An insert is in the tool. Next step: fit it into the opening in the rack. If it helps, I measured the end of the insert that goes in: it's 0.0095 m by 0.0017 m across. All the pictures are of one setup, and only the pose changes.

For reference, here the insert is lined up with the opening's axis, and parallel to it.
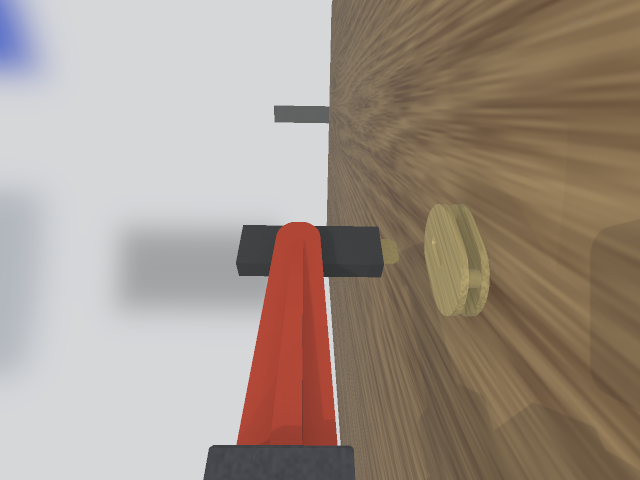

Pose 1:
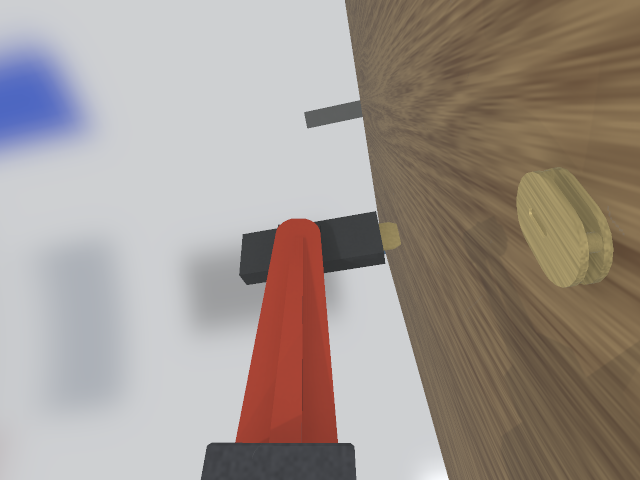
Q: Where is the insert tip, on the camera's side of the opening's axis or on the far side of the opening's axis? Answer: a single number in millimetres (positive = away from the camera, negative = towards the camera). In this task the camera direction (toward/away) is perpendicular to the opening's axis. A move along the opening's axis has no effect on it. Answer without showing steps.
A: -3.2
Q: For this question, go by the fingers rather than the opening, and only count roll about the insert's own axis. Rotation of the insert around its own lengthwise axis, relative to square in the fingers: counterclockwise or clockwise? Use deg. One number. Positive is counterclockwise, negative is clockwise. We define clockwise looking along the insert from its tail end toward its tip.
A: -5
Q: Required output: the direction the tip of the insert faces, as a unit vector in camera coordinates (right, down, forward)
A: [0.98, -0.16, -0.13]

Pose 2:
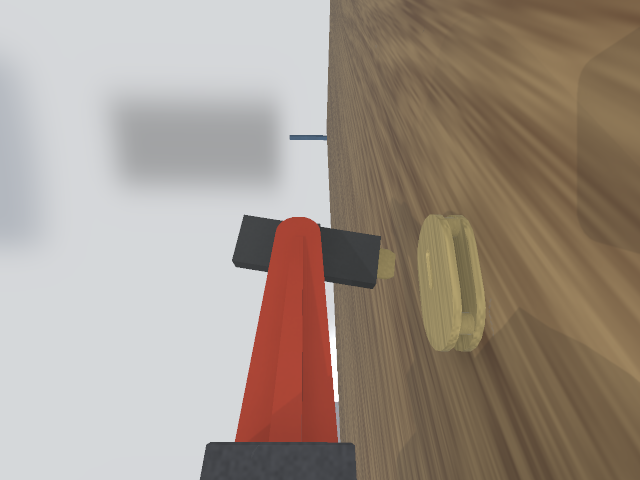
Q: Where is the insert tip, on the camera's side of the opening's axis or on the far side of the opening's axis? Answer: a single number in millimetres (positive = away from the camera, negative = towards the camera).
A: 12.7
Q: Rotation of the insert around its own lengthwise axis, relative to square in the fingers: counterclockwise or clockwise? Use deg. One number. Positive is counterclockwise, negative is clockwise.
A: -20
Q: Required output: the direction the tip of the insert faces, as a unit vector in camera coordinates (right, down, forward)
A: [0.99, 0.16, -0.03]

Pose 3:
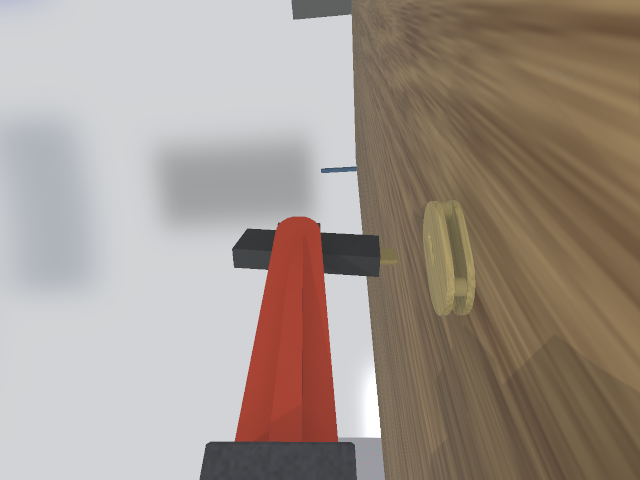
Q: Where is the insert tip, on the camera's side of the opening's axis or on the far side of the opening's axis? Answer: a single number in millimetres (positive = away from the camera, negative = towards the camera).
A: -6.0
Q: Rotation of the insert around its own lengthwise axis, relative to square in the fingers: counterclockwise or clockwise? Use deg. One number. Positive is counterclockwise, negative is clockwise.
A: 23
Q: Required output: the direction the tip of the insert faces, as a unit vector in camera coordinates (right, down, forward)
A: [0.99, 0.06, -0.10]

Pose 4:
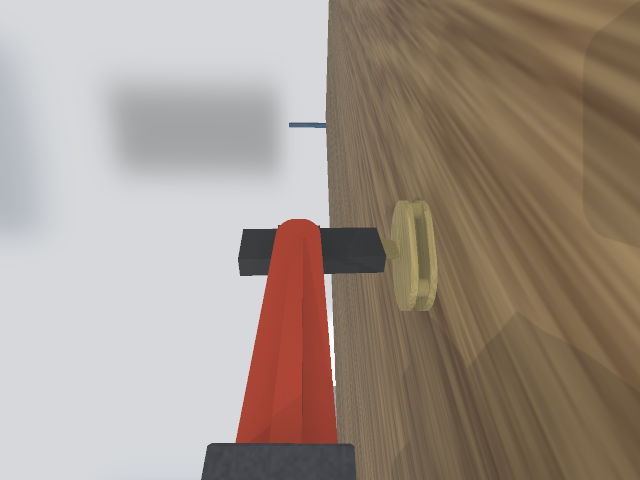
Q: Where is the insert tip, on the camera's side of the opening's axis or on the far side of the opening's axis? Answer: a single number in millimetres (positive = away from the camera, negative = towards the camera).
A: -4.3
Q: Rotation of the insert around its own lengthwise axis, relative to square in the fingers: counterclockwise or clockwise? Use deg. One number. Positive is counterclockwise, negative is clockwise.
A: 13
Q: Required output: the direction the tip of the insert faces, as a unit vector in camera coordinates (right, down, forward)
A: [1.00, -0.02, 0.08]

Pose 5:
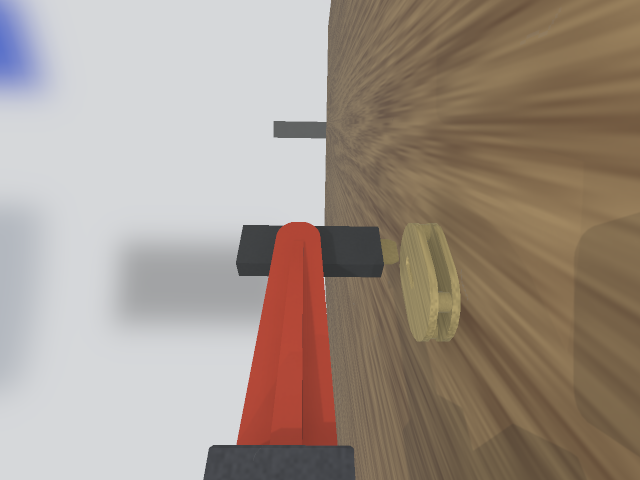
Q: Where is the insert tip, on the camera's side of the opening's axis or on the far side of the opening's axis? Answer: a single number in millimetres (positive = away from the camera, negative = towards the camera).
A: 4.5
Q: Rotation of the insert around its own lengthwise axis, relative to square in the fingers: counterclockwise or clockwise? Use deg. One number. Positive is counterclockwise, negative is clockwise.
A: 0
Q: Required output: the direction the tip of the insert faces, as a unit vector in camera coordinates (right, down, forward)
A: [1.00, 0.01, 0.01]

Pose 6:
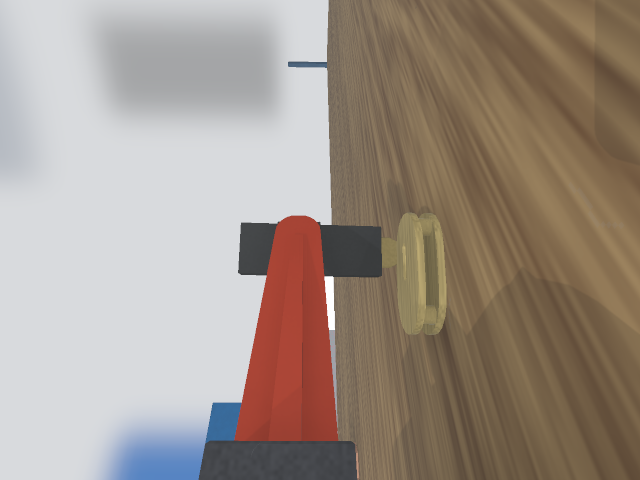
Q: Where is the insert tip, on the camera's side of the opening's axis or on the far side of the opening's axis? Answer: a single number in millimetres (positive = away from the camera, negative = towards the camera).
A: 3.9
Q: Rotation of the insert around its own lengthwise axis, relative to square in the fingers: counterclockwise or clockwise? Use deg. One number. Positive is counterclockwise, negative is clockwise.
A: -31
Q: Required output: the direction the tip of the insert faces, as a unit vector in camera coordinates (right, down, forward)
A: [1.00, 0.03, 0.07]

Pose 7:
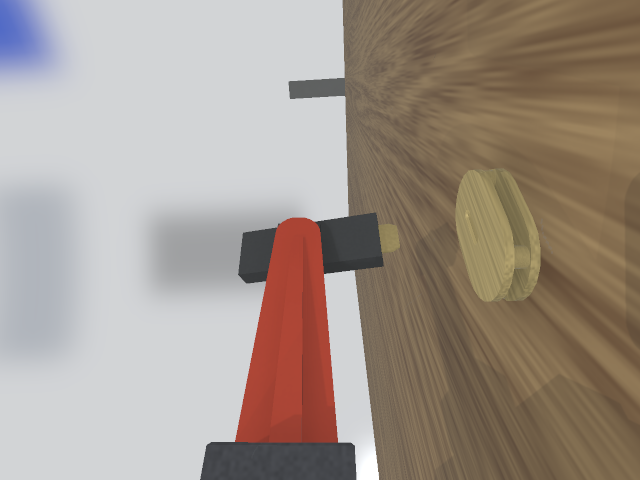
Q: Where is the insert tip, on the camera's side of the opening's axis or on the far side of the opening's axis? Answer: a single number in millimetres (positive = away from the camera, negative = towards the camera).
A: 9.4
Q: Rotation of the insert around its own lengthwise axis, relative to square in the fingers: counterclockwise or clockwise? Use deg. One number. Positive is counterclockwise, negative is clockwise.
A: -9
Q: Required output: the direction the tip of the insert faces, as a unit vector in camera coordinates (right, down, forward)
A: [0.97, -0.14, -0.18]
